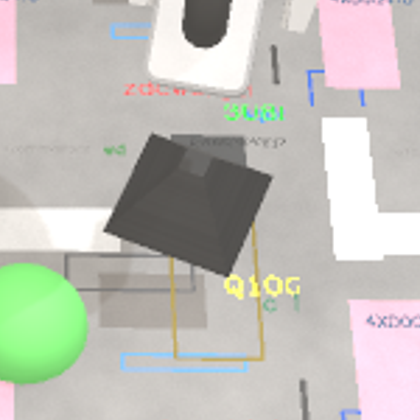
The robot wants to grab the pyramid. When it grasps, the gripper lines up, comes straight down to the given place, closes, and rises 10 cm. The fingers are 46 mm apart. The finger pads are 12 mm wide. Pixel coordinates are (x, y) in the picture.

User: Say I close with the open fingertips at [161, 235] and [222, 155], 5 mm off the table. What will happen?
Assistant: A finger hits the pyramid on the way in.
